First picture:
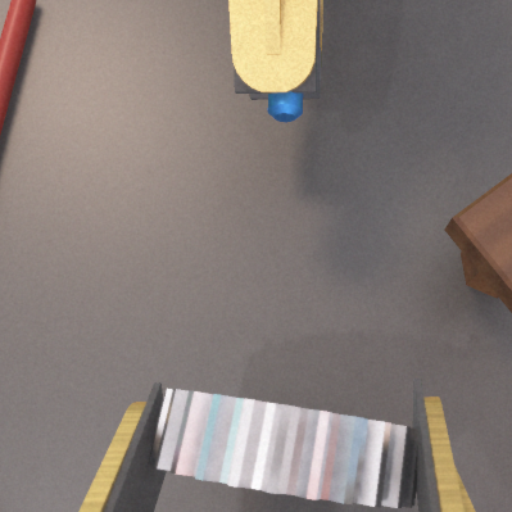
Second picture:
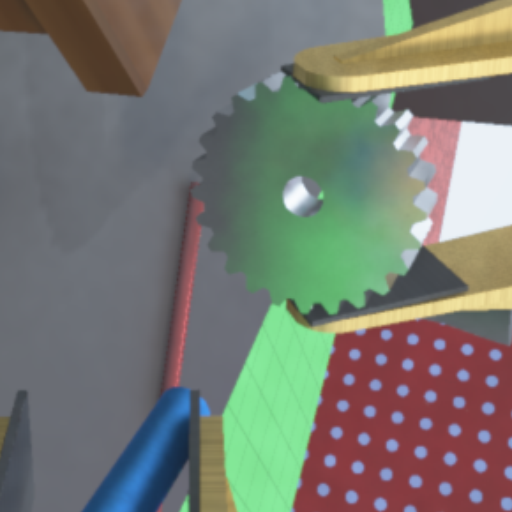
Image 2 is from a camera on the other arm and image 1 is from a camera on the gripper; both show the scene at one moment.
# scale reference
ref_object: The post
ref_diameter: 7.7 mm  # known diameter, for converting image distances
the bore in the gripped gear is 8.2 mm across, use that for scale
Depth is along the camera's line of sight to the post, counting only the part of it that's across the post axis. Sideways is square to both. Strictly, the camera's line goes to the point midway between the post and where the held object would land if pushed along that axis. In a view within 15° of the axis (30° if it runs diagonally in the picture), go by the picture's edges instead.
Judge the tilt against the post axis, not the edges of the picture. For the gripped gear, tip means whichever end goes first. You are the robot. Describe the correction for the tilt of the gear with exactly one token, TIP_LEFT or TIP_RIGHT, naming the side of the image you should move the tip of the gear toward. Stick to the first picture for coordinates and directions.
TIP_LEFT

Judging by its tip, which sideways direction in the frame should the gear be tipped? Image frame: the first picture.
Left

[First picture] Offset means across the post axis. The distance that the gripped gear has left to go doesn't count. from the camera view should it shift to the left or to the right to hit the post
to the left

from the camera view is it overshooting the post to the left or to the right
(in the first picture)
to the right

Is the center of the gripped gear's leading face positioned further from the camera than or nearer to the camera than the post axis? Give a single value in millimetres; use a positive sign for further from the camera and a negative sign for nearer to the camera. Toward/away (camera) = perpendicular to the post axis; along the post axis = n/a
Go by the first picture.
1.7

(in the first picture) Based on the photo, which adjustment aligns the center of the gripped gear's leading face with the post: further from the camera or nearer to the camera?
nearer
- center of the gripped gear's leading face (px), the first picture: (294, 410)
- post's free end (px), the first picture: (285, 117)
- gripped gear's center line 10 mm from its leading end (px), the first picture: (284, 468)
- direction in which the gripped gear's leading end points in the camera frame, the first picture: [0.15, -0.90, 0.40]
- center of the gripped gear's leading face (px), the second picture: (303, 196)
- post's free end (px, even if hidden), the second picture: (189, 403)
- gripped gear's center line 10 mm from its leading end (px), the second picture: (317, 182)
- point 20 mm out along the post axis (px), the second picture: (240, 325)
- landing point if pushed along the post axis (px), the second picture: (176, 381)
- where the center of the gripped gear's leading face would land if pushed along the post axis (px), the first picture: (300, 121)

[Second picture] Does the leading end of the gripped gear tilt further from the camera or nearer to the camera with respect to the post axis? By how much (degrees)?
nearer, 8°

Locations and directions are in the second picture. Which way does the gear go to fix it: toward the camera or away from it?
Away from the camera, 2.0 mm.

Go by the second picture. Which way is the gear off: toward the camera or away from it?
Toward the camera, 2.0 mm.

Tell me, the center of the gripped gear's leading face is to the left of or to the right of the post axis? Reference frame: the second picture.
left

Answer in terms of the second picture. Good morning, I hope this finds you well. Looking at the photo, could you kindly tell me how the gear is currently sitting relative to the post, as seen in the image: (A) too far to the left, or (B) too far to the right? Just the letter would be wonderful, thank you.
A
